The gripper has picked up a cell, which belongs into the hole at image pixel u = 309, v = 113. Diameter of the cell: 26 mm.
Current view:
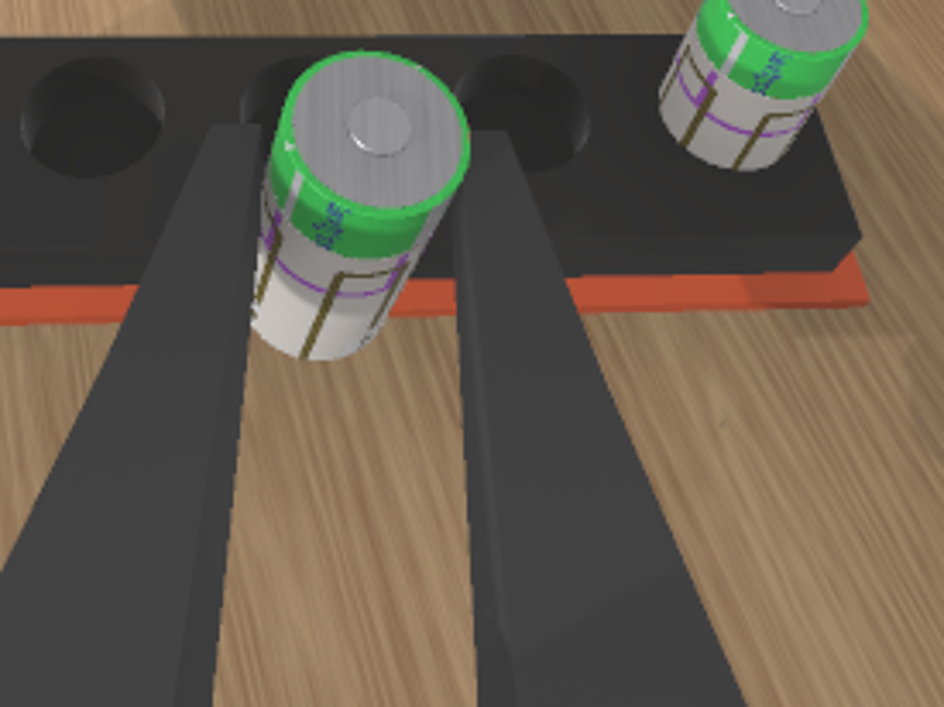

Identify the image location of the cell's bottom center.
(314,284)
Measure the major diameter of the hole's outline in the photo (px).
139 px
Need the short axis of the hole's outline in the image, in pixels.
119 px
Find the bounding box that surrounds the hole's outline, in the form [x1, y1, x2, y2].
[240, 56, 379, 174]
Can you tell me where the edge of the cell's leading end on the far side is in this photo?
(320,214)
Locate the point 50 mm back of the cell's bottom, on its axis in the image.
(378,128)
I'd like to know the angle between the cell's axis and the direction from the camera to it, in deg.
26.0 degrees
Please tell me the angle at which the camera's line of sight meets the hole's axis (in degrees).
32.1 degrees
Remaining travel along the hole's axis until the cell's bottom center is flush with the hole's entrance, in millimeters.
7.3 mm
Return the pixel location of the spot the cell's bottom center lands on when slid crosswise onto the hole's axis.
(311,92)
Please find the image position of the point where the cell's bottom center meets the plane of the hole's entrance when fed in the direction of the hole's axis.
(312,302)
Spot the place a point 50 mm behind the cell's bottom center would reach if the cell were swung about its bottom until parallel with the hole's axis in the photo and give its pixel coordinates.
(331,126)
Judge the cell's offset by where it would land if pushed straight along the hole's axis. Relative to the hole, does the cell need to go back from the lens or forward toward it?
Back from the lens, 37.5 mm.
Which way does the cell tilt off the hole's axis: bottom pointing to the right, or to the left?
Left
